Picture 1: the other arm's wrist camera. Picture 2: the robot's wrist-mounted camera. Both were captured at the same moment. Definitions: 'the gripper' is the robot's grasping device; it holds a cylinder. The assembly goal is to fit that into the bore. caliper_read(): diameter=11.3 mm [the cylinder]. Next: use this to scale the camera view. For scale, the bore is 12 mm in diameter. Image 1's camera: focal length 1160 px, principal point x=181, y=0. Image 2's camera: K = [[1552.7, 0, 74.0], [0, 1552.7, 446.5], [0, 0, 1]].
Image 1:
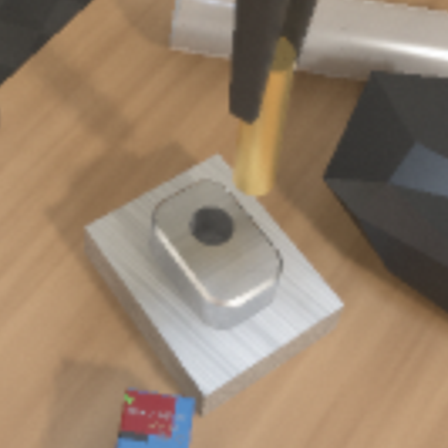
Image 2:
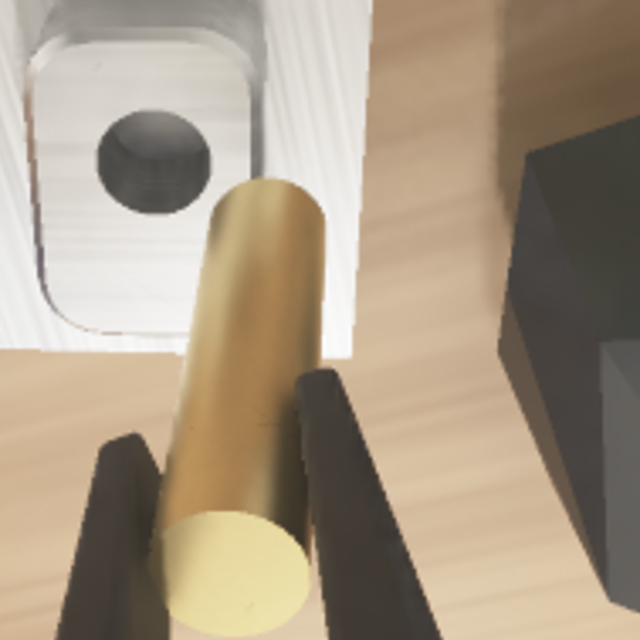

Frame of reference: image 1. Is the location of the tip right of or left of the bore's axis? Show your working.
Tip at x=253, y=177, bore at x=211, y=226
Gap along the axis ≈ 13.5 mm
Pushed straight in, it lands at x=248, y=205
Its miss has a component of 32.3 px right
Scale that way ≈ 3.75 px/mm
Offset = 32.3 / 3.75 = 8.6 mm
Answer: Right

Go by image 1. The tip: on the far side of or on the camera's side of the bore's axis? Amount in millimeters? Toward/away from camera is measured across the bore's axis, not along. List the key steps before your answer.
Image 1: tip at x=253, y=177, bore at x=211, y=226
Image 2: tip at x=267, y=231, bore at x=153, y=163
Let g be the gap along the axis, d the offset away from image 1's camera, and s the offset to the right in image 1
s ≈ 8.6 mm
In image 1 it looks 14.0 mm out along the axis: 0.52 g + 0.85 d - 0.02 s = 14.0
In image 2 it looks 4.2 mm out along the axis: 0.46 g - 0.74 d + 0.49 s = 4.2
Solving: g = 13.5 mm, d = 8.4 mm
Answer: 8.4 mm to the far side

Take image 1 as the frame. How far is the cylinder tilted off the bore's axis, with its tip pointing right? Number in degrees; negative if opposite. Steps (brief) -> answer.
Tip at x=253, y=177
30 mm back along its center line: x=263, y=108
If it were straight, that would be at x=267, y=109
The difference has a component of 4.2 px left
At about 4.15 px/mm, that's 4.2 / 4.15 = 1.0 mm
Its back end leans asin(1.0 / 30) = 2° that way, so its tip points right
Answer: 2
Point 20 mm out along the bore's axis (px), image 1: x=218, y=184
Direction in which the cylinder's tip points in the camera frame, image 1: [-0.03, 0.67, 0.74]
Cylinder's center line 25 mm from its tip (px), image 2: x=251, y=374
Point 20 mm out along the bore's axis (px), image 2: x=134, y=262
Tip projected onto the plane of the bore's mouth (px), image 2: x=271, y=166

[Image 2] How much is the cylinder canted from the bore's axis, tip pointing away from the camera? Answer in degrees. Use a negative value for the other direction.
1
